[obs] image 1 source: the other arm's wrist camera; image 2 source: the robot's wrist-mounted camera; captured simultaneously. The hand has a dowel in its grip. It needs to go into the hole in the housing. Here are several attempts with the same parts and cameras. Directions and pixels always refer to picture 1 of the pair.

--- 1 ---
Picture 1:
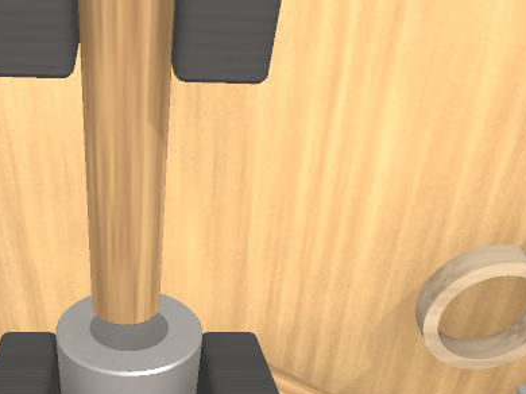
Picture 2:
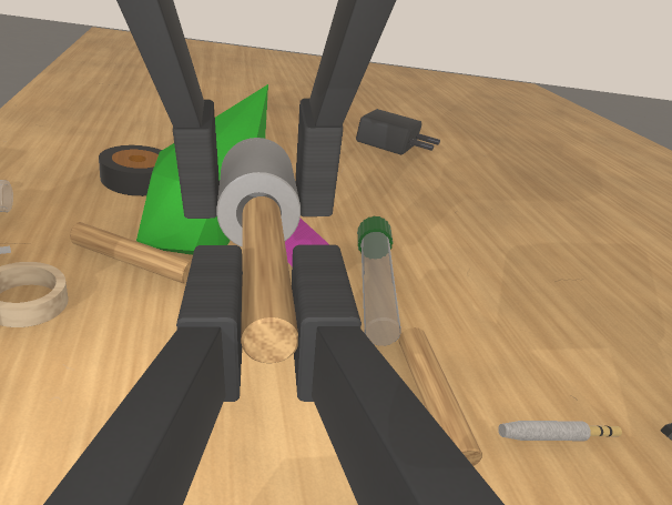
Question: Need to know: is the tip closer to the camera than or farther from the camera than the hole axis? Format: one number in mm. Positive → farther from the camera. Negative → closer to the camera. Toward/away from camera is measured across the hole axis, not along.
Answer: -3
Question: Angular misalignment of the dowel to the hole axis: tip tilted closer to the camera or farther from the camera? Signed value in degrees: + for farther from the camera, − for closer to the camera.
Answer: 2.2
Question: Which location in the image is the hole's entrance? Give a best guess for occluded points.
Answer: (129, 326)
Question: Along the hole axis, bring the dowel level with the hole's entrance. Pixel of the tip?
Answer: (125, 336)

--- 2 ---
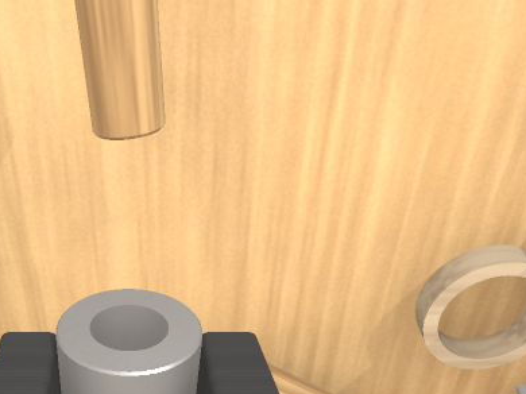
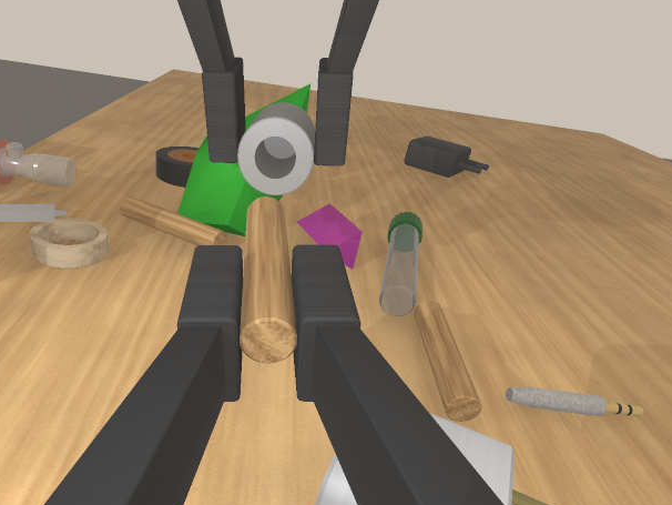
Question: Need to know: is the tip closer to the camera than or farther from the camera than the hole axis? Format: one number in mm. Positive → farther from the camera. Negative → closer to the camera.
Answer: 8
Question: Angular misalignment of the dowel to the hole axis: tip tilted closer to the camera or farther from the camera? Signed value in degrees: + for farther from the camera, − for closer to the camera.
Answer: -3.8
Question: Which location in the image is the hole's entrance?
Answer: (129, 326)
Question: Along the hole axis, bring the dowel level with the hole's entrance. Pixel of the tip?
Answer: (128, 298)

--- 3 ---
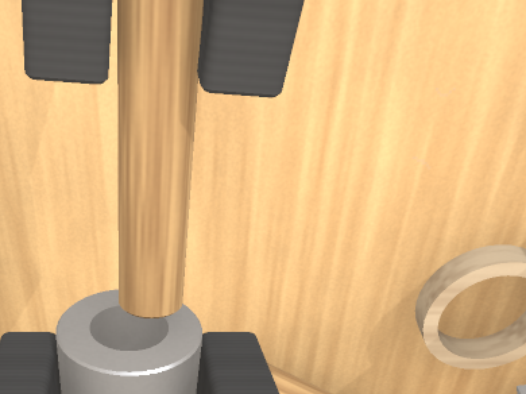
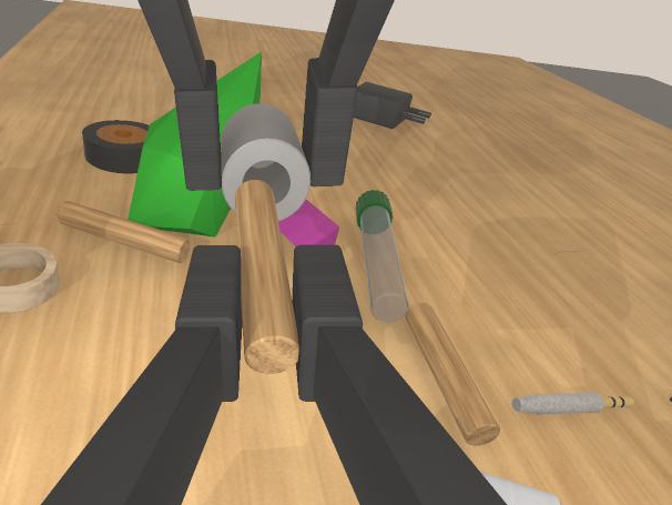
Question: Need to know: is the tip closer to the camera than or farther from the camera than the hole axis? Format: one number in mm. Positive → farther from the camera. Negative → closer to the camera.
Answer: 2
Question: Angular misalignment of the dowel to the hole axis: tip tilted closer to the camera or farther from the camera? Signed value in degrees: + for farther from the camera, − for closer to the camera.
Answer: -4.6
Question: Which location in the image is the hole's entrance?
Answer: (129, 326)
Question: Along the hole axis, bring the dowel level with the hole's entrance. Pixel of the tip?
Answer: (149, 319)

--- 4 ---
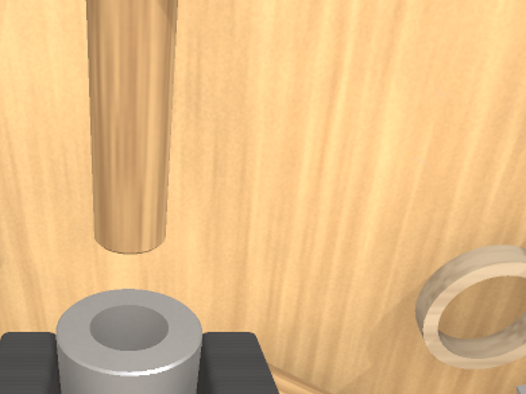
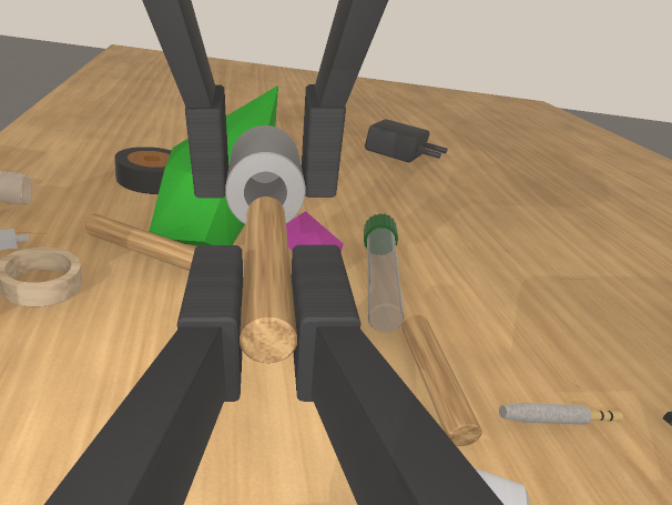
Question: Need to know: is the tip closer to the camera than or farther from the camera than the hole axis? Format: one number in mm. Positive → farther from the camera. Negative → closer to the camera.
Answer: 0
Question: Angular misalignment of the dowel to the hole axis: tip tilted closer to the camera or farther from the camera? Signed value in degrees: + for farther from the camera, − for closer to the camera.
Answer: 0.0
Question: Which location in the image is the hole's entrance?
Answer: (129, 326)
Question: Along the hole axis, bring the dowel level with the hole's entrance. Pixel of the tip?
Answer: (129, 326)

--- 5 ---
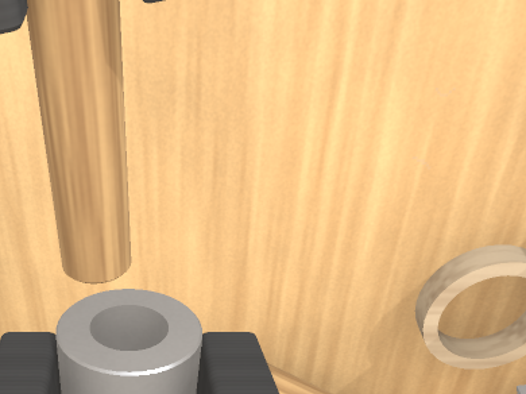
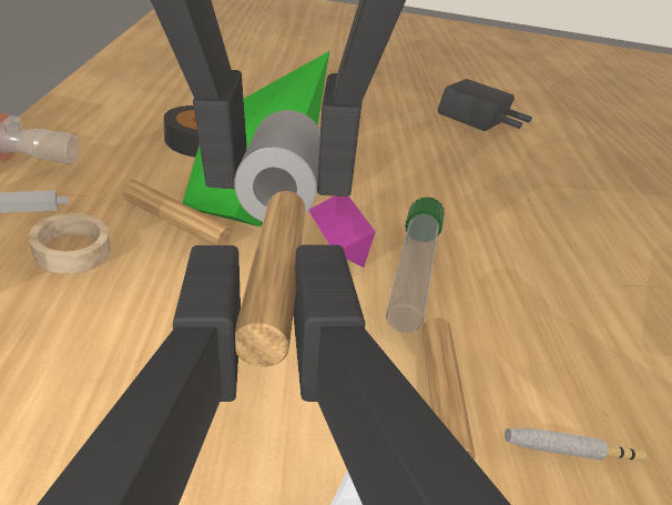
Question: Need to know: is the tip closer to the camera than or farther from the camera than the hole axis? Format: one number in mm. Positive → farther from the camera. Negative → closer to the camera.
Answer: 0
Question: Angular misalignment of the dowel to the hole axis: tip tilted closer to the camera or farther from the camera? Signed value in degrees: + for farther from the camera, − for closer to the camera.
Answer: 3.3
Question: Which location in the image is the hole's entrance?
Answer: (129, 326)
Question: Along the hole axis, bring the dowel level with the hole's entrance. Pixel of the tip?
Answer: (99, 327)
